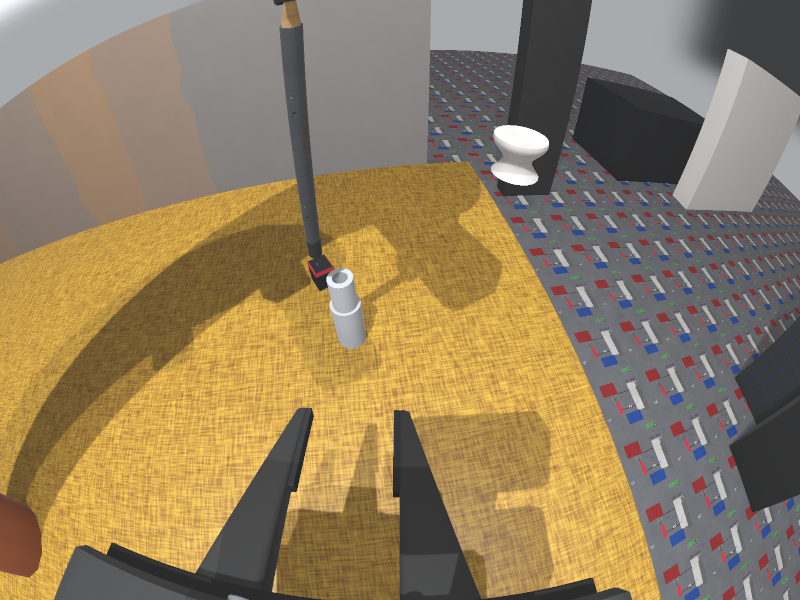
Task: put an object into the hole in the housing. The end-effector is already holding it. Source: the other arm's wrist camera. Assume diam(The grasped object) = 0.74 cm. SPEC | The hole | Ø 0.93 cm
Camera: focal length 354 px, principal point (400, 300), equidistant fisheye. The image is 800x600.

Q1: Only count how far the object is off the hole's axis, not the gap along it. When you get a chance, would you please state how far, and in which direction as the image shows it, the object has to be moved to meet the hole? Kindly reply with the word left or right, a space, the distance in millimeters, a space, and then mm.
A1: right 10.4 mm
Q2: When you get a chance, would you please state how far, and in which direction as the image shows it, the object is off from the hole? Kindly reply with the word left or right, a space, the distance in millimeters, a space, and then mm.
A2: left 10.4 mm
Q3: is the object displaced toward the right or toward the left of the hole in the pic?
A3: toward the left
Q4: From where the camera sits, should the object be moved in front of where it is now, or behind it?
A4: behind
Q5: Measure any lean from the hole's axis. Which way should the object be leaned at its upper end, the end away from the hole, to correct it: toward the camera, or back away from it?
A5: Back away from it
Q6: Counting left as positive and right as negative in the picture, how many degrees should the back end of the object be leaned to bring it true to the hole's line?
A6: 3.4°
